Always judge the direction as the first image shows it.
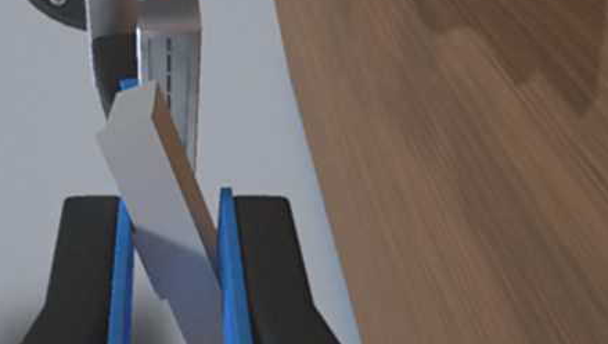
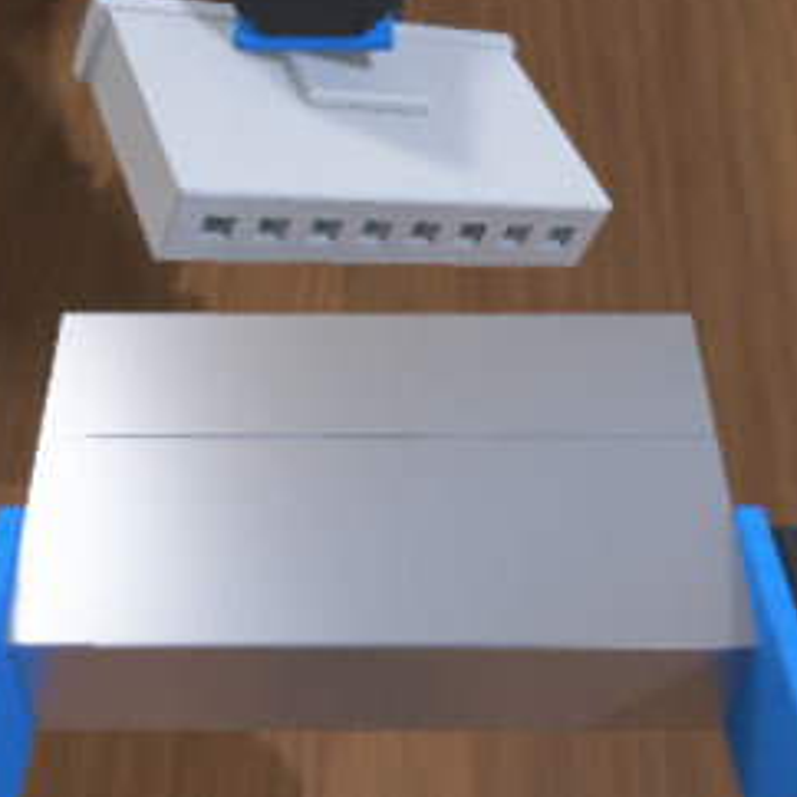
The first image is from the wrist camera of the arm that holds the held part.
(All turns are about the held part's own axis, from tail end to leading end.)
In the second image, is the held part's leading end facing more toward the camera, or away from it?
Toward

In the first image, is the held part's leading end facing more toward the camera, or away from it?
Away

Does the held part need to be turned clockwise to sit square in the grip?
Yes

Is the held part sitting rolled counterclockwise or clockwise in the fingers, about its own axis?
Counterclockwise
